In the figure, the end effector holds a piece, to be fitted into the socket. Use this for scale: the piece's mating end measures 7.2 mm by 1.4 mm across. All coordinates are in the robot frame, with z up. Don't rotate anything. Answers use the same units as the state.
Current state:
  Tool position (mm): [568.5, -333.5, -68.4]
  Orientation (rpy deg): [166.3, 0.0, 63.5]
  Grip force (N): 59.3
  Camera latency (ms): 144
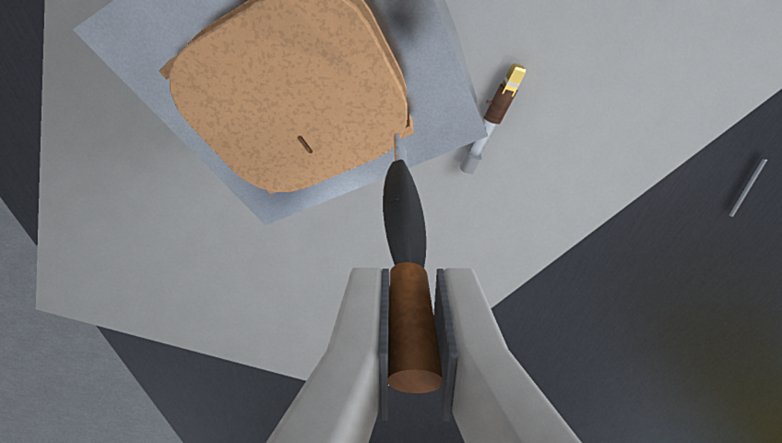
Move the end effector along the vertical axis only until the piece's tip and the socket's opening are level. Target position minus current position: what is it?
[0.0, 0.0, -20.8]
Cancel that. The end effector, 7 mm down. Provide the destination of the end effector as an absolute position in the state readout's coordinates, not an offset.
[568.5, -333.5, -75.4]
